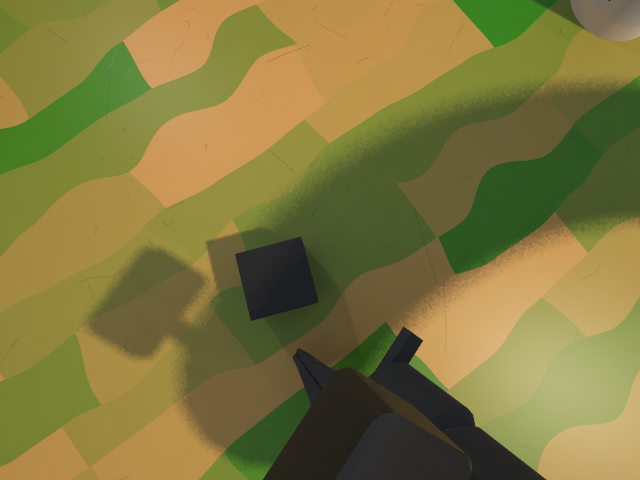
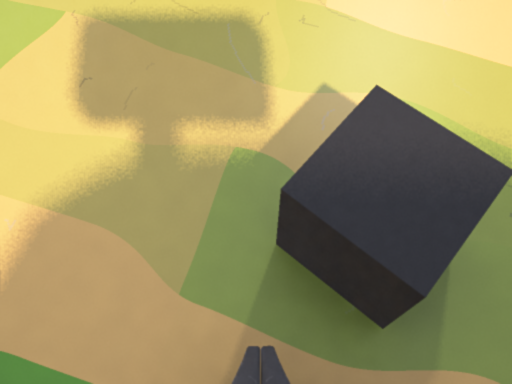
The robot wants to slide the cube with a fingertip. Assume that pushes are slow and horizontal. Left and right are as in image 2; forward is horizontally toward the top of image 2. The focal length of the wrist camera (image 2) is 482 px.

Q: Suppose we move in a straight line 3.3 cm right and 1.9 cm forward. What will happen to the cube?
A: It slides, and turns counterclockwise by about 20° (seen from above).

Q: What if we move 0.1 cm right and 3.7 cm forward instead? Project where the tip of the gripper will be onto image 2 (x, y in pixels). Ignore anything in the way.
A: (264, 228)
